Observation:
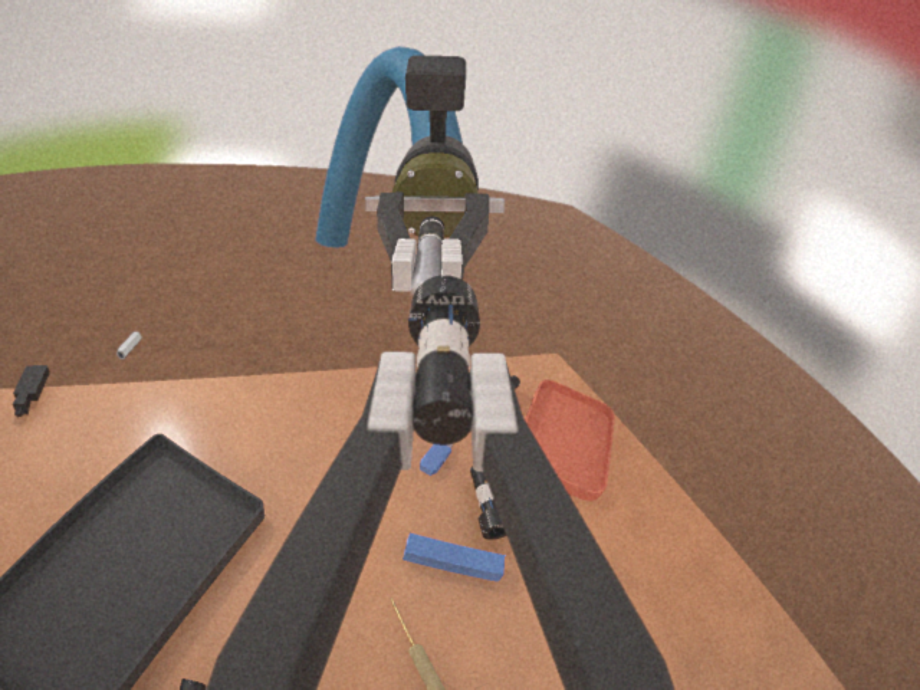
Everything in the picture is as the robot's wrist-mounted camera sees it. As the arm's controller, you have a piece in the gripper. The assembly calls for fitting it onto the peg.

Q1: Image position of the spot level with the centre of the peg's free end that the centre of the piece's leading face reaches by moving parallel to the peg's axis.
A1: [445, 275]

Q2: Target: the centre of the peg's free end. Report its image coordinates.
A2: [425, 297]

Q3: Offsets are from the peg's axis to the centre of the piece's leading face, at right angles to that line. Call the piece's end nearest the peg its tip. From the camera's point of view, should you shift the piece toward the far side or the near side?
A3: The far side

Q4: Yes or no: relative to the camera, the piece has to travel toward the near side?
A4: No

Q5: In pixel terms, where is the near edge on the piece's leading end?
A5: [446, 274]

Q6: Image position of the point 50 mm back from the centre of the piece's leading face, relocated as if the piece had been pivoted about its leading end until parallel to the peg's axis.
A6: [443, 393]

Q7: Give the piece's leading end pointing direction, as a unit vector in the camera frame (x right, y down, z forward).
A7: [-0.01, -0.51, 0.86]

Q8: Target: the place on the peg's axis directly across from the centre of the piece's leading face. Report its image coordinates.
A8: [422, 329]

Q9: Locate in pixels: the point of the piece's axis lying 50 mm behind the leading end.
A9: [443, 385]

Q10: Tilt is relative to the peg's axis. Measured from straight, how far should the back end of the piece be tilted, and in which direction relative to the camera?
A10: 3°, away from the camera

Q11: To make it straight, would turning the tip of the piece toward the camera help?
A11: Yes

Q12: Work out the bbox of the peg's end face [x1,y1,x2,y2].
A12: [414, 287, 436, 307]

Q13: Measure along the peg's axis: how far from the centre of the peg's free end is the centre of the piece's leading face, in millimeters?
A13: 26.0 mm

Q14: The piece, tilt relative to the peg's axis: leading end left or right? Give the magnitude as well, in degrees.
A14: 0 degrees

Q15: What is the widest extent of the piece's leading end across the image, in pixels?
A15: 66 px

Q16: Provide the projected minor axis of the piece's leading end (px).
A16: 59 px

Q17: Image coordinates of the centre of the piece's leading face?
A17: [444, 305]

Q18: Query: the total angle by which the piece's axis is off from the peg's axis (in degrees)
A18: 3 degrees
